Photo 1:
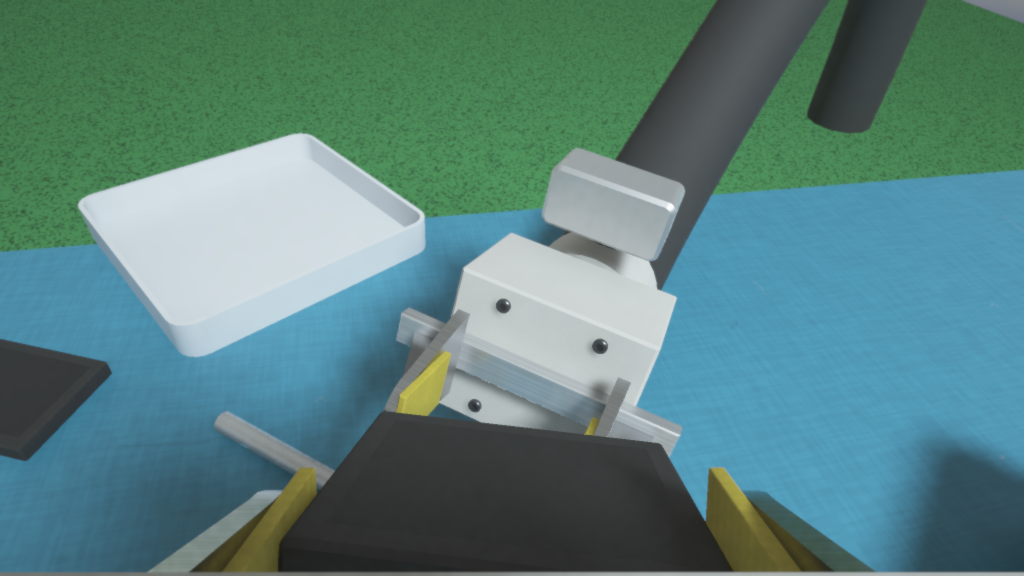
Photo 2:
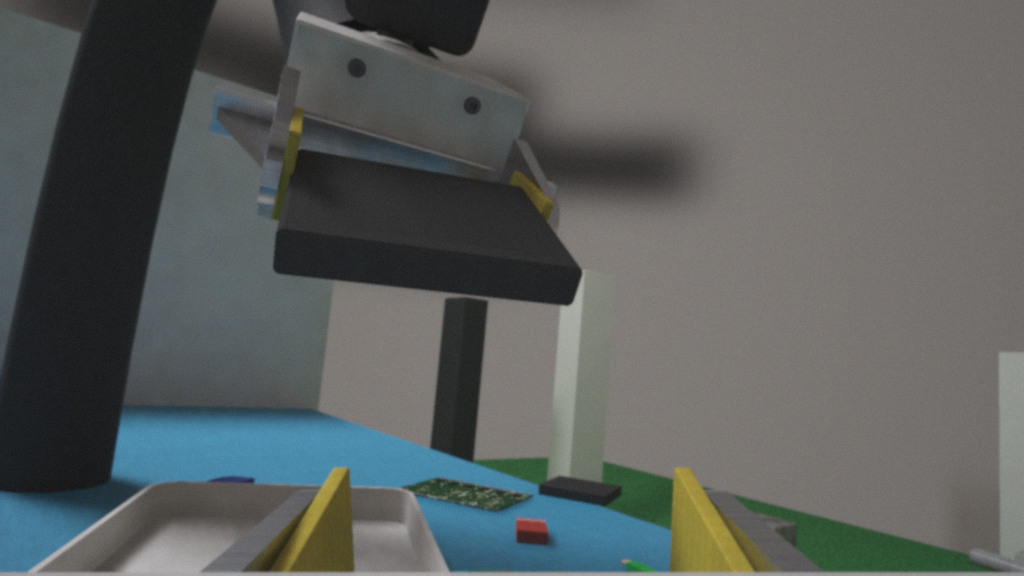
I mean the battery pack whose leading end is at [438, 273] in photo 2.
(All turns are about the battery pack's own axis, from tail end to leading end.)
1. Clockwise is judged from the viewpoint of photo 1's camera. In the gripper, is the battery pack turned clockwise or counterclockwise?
clockwise
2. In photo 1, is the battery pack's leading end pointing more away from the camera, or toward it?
away
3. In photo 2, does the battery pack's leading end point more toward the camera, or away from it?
toward
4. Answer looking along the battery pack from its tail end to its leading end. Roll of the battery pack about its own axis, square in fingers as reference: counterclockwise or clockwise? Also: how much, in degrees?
clockwise, 6°
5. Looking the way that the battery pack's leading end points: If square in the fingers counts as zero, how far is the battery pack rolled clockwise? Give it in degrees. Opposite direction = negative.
6
